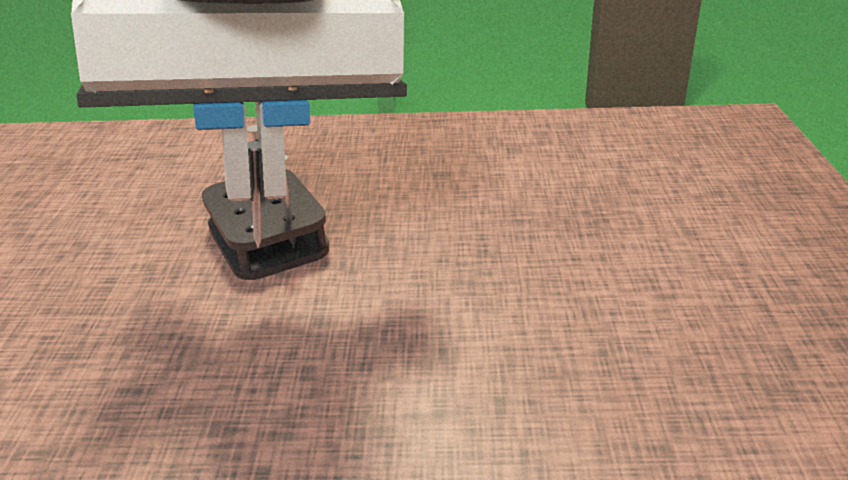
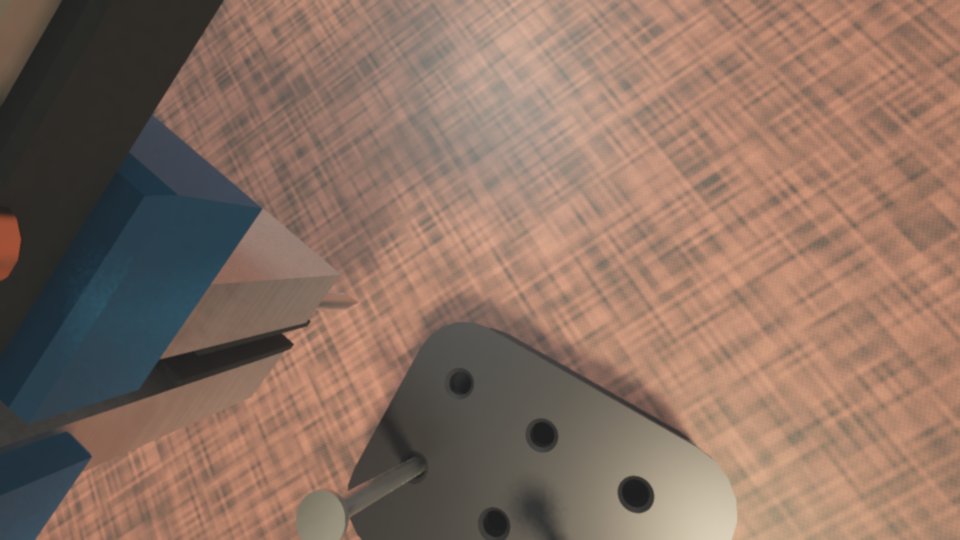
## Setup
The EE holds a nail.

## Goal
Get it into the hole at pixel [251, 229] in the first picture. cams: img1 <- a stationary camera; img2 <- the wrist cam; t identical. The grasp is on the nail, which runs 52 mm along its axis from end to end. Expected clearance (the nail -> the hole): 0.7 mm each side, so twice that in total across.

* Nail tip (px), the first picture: [258, 247]
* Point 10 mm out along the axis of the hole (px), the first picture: [248, 212]
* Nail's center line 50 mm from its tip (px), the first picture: [253, 149]
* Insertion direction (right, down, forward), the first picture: [0.03, 0.83, 0.55]
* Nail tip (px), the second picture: [357, 302]
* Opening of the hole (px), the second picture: [459, 383]
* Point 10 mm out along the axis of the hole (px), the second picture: [443, 385]
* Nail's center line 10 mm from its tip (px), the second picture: [328, 301]
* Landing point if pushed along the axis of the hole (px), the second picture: [370, 305]
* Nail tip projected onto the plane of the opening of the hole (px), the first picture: [260, 258]
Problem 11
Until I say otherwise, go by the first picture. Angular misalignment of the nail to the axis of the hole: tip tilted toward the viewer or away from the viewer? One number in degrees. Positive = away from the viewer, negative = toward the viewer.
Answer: 0
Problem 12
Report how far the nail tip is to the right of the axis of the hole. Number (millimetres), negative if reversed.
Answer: 1.5
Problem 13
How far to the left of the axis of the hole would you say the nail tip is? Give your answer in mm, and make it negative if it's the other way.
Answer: -1.5
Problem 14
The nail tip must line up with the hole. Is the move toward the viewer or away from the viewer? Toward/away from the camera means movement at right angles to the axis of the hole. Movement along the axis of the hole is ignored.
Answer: Away
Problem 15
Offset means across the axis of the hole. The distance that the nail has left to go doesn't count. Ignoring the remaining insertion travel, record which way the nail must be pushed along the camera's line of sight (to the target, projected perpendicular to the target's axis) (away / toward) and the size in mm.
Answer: Away, 27.4 mm
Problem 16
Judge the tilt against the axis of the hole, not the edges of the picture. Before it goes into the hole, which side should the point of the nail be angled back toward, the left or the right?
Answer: It should be angled back toward the right.
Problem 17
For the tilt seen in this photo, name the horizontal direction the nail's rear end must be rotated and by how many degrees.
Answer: Left, 7°
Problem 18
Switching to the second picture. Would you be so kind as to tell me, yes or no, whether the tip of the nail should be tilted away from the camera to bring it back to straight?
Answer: Yes
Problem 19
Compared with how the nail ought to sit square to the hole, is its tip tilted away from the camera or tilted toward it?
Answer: Toward it
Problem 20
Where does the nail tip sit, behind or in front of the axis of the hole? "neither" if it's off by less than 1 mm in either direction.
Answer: Behind
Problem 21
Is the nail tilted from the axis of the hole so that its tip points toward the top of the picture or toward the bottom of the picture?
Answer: Up
